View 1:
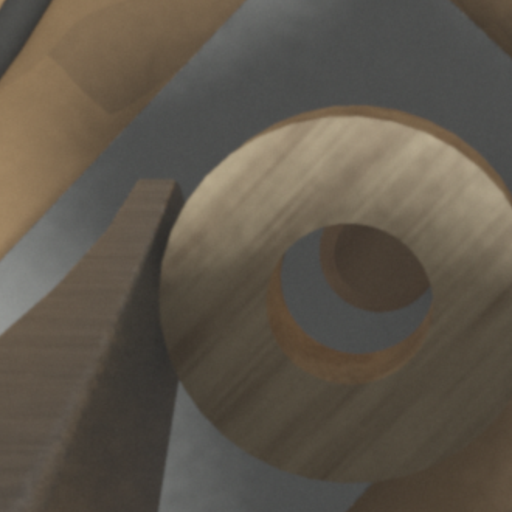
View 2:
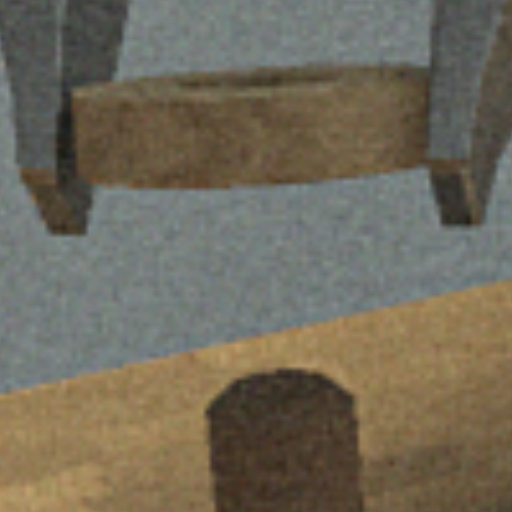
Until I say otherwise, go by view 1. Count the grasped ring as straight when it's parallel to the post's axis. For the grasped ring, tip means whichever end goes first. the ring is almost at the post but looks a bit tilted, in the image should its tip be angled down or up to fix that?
its tip should be angled down.
